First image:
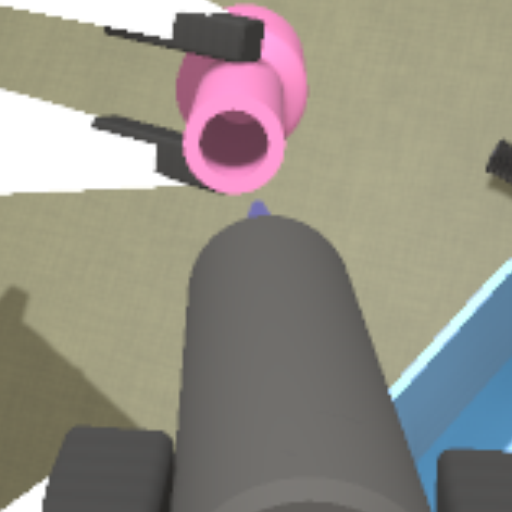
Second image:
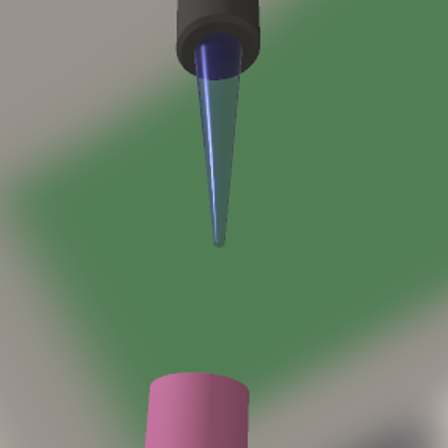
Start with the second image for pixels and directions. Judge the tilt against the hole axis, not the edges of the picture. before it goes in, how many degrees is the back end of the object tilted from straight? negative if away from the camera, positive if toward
-2°
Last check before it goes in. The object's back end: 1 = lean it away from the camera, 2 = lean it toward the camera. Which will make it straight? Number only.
2
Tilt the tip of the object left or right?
Left
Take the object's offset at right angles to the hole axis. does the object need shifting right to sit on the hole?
no
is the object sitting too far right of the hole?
yes
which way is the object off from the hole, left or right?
right
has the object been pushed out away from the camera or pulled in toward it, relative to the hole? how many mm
pushed out away from the camera, 4 mm
